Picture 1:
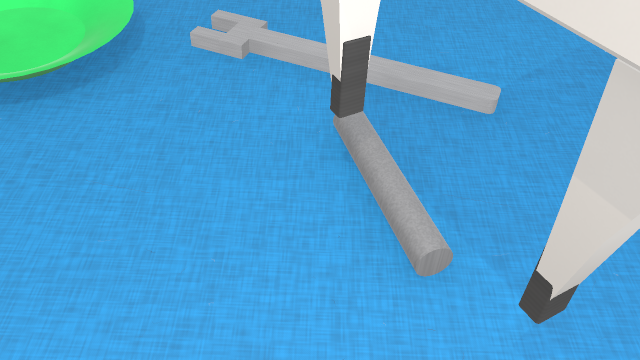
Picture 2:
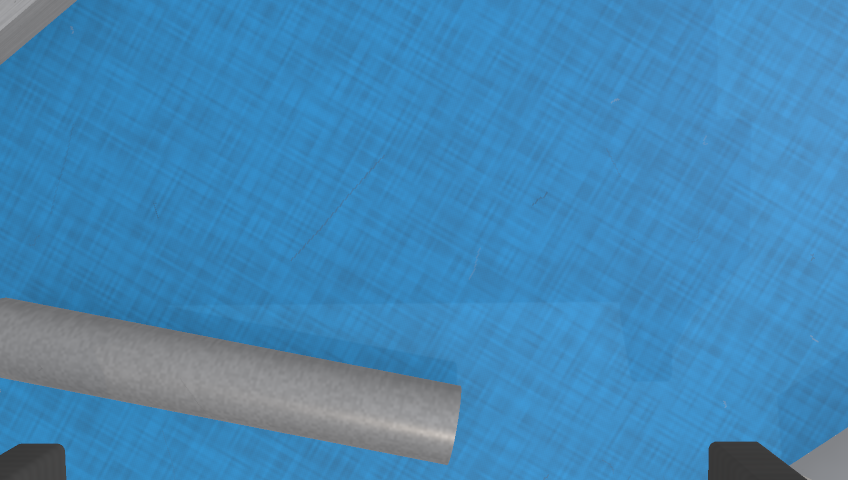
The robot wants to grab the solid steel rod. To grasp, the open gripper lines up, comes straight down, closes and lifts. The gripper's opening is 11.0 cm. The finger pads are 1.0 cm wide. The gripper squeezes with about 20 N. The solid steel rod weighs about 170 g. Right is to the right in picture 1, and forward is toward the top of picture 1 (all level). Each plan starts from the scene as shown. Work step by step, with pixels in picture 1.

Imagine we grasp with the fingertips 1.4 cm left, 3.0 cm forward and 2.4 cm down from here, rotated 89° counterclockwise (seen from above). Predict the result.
Open fingertips: (266, 223) and (474, 150)
Their height above the table: 1.2 cm
Way in: clear.
The fingers overlap it by 0.4 cm from their tips.
They meet a corner or a slope.
That's too steep for friction to hold.
Answer: It slips out of the fingers as they lift.

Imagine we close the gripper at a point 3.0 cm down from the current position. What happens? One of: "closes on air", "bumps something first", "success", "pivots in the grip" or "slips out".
Open fingertips: (347, 166) and (507, 346)
Their height above the table: 0.7 cm
Way in: a finger hits the solid steel rod at (357, 153).
Answer: bumps something first

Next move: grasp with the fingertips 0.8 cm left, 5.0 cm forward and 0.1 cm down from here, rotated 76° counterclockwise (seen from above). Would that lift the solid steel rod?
Open fingertips: (274, 132) and (505, 100)
Their height above the table: 3.6 cm
Way in: clear.
Between the pads: nothing. They close 1.9 cm short of it.
Answer: No.

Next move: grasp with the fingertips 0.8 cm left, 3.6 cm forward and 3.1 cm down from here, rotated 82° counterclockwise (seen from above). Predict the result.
Open fingertips: (275, 212) and (488, 160)
Their height above the table: 0.6 cm
Way in: clear.
The fingers overlap it by 1.0 cm from their tips.
Width at the pads: 1.6 cm
Once gripped, the pads press on it head-on.
Weight: about 170 g
Center of mass: (385, 180), 0.1 cm horizontally from the middle of where it's gripped
The pads can hold that.
Answer: It's held firmly, and lifts cleanly.
